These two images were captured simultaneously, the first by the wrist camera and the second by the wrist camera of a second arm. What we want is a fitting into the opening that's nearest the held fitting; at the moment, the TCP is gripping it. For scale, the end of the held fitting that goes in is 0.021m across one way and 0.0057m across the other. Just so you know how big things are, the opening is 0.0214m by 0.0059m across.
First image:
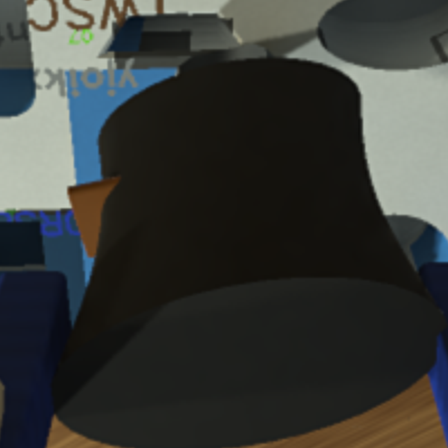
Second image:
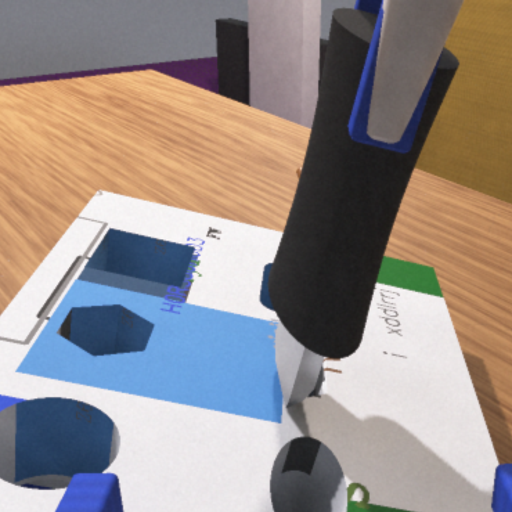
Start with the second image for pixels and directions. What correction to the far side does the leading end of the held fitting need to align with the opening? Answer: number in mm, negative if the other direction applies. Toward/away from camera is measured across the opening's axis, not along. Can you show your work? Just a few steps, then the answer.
The second image: tip at (289, 384), opening at (310, 370)
The first image: tip at (224, 62), opening at (173, 34)
Let g be the gap along the axis, d the offset away from the second image's camera, and s the offset to the right in the second image
s ≈ -3.3 mm
In the second image it looks -4.1 mm out along the axis: 0.83 g + 0.56 d + 0.01 s = -4.1
In the first image it looks 8.3 mm across the axis (right is positive): -1.0 d - 0.01 s = 8.3
Solving: g = 0.7 mm, d = -8.3 mm
So: 8.3
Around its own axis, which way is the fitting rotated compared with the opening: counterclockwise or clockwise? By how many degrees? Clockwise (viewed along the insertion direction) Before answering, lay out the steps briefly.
Across its tip, its midline runs from (280, 384) to (299, 385)
Matched to the opening, that would run from (280, 382) to (299, 386)
So it's rolled about 11° counterclockwise
So: counterclockwise, 11 degrees
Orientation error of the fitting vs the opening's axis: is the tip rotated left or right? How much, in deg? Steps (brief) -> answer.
Tip at (289, 384)
50 mm back along its center line: (356, 156)
If it were straight, that would be at (356, 154)
The difference has a component of 1.4 px right
At about 5.93 px/mm, that's 1.4 / 5.93 = 0.2 mm
Its rear end leans asin(0.2 / 50) = 0° that way
So: 0 degrees
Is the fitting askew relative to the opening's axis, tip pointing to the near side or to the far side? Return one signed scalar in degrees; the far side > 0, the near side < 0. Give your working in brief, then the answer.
Tip at (289, 384)
50 mm back along its center line: (356, 156)
If it were straight, that would be at (356, 154)
The difference has a component of 2.1 px to the near side
At about 1.69 px/mm, that's 2.1 / 1.69 = 1.2 mm
Its rear end leans asin(1.2 / 50) = 1° that way, so its tip points to the far side
So: 1
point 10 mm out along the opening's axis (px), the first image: (170, 59)
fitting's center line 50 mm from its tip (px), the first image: (238, 244)
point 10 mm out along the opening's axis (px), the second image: (321, 333)
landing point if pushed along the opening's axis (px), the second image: (289, 387)
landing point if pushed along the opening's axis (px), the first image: (224, 60)
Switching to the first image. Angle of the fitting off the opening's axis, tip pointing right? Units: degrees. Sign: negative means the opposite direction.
-1
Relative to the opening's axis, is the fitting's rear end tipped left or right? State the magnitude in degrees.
right, 1 degree
